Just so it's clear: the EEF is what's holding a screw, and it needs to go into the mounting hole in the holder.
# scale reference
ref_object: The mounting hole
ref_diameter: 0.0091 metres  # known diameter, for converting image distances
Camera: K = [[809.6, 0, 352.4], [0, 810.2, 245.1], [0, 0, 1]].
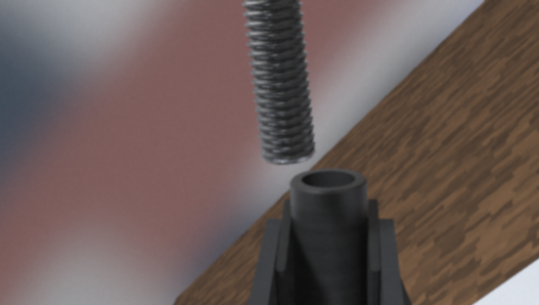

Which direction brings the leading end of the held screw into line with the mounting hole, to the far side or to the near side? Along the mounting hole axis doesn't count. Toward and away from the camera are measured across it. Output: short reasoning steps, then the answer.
Leading end at (288, 155), mounting hole at (328, 179)
Gap along the axis ≈ 9.7 mm
Pushed straight in, it lands at (291, 219)
Its miss has a component of 38.9 px to the near side
Scale that way ≈ 2.09 px/mm
Offset = 38.9 / 2.09 = 18.6 mm
=> Far side

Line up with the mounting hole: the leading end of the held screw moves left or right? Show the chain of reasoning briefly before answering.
Leading end at (288, 155), mounting hole at (328, 179)
Gap along the axis ≈ 9.7 mm
Pushed straight in, it lands at (291, 219)
Its miss has a component of 37.8 px left
Scale that way ≈ 6.4 px/mm
Offset = 37.8 / 6.4 = 5.9 mm
=> Right

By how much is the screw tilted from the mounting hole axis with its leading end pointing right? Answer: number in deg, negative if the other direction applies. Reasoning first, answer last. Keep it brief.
Leading end at (288, 155)
20 mm back along its center line: (273, 10)
If it were straight, that would be at (281, 8)
The difference has a component of 8.0 px left
At about 7.66 px/mm, that's 8.0 / 7.66 = 1.0 mm
Its rear end leans asin(1.0 / 20) = 3° that way, so its leading end points right
=> 3

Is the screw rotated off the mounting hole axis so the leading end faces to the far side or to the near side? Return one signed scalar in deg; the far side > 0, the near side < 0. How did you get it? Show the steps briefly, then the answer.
If it were straight, the screw would be seen about 74° from end-on
It's seen about 70° from end-on
Its rear end leans 74 - 70 = 4° to the near side, so its leading end points to the far side
=> 4
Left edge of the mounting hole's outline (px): (301, 180)
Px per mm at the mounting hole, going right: 6.0
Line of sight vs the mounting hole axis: 72°
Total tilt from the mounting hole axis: 5°
